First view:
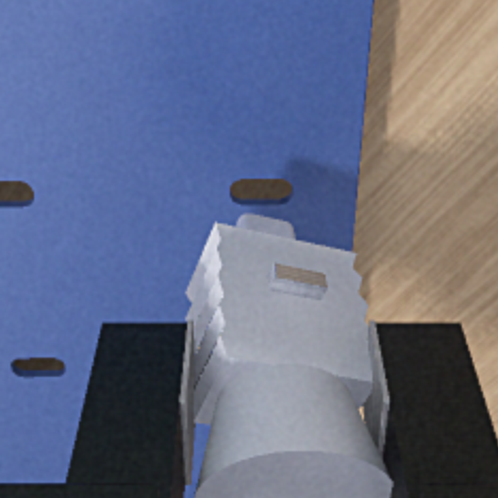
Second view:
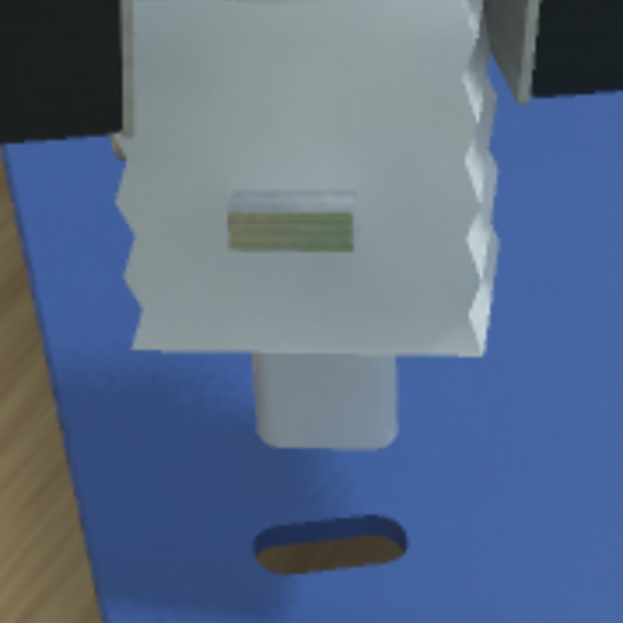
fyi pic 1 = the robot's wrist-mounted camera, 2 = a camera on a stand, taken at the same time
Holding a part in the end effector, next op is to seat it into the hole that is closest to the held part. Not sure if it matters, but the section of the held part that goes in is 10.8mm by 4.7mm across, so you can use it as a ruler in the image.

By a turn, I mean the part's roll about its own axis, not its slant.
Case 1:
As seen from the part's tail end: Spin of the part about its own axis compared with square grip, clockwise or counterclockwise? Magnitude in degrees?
clockwise, 19°

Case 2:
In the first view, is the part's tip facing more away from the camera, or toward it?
away

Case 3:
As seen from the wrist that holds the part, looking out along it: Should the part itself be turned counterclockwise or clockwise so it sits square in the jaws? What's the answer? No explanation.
counterclockwise
